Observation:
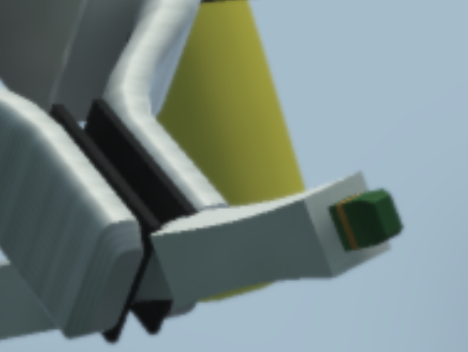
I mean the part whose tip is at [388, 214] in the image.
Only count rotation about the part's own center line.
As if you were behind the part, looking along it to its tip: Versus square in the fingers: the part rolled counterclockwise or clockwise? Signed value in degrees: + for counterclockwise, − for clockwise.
-12
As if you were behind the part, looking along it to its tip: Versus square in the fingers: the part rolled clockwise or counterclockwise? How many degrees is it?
12 degrees clockwise
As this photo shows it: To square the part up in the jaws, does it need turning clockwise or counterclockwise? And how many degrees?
12 degrees clockwise
